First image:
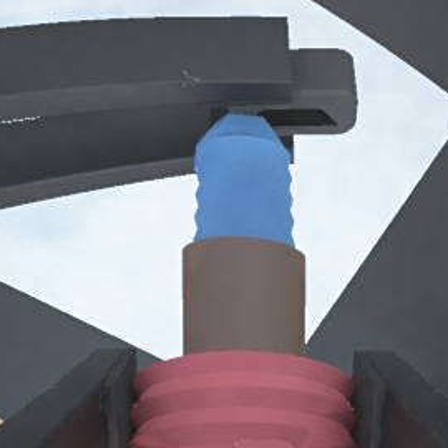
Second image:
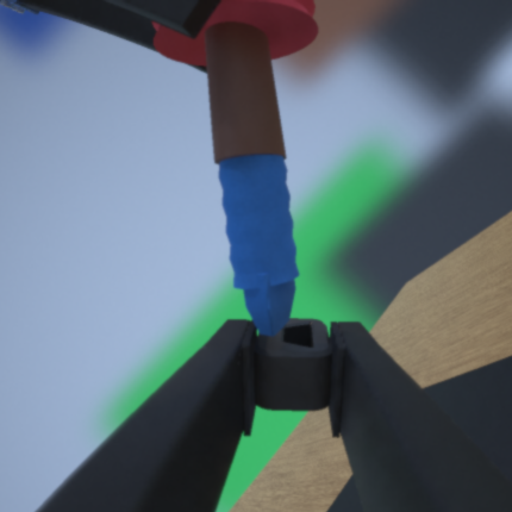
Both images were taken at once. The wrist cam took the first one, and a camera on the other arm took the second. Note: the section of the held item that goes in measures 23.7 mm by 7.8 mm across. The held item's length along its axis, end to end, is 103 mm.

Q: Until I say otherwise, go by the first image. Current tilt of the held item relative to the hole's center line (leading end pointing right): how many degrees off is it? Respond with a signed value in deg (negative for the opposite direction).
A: -1
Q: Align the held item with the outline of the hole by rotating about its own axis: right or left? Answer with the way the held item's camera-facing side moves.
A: left
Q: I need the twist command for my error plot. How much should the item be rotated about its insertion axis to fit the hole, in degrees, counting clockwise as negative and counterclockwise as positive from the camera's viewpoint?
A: 14°
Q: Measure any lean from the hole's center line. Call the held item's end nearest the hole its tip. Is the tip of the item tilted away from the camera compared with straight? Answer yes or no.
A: yes
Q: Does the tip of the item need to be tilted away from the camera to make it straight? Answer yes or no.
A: no
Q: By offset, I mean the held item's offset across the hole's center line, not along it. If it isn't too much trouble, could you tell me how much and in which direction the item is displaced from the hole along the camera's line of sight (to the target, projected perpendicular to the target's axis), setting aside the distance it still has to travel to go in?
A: 6 mm toward the camera
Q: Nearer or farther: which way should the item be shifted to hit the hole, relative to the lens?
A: Farther
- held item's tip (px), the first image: (244, 121)
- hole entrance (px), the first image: (291, 119)
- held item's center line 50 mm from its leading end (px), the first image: (244, 287)
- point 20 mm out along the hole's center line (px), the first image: (294, 181)
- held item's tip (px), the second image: (273, 328)
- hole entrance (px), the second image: (298, 333)
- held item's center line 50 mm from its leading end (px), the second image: (248, 127)
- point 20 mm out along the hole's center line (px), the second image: (299, 261)
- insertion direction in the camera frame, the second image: [-0.02, 0.94, 0.34]
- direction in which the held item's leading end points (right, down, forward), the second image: [0.11, 0.94, 0.32]
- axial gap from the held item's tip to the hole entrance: 5 mm
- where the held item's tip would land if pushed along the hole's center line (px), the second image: (273, 346)
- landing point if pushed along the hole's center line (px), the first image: (244, 107)
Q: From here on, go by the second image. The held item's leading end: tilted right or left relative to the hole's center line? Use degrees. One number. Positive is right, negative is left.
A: +8
